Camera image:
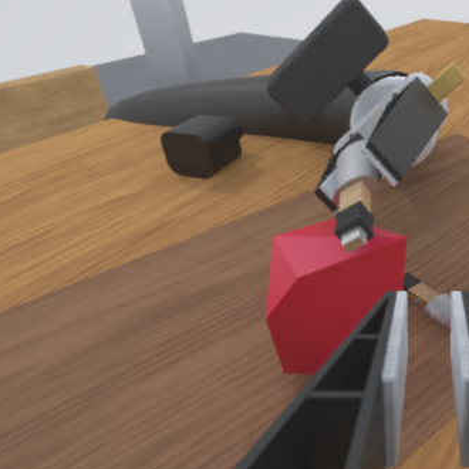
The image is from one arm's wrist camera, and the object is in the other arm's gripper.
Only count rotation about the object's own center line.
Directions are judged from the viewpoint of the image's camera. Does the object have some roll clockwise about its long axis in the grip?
Yes
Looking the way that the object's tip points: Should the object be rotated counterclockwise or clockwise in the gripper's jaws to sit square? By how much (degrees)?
Clockwise, 10°
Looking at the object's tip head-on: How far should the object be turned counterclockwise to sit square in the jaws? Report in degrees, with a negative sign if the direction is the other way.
10
